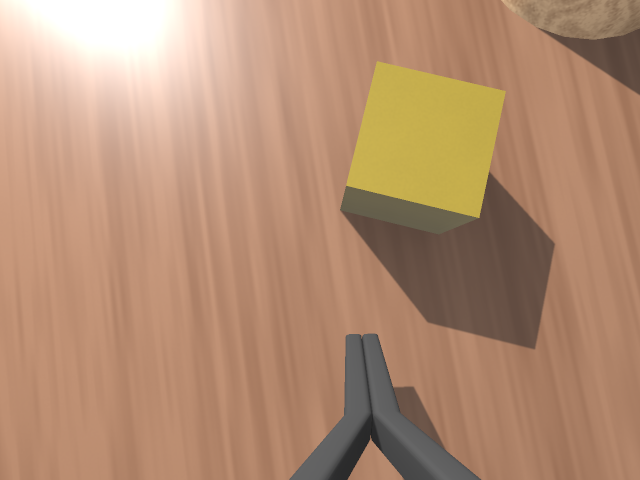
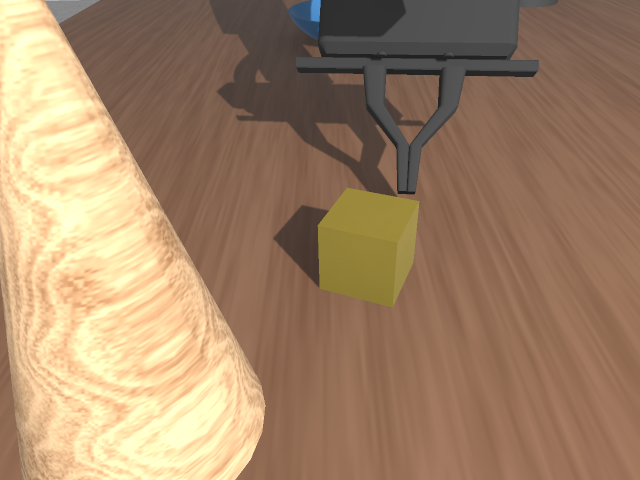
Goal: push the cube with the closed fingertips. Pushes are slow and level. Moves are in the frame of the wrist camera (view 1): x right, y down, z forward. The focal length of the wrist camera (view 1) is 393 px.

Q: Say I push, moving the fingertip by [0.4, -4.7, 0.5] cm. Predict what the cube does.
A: It slides, and turns clockwise by about 15° (seen from above).
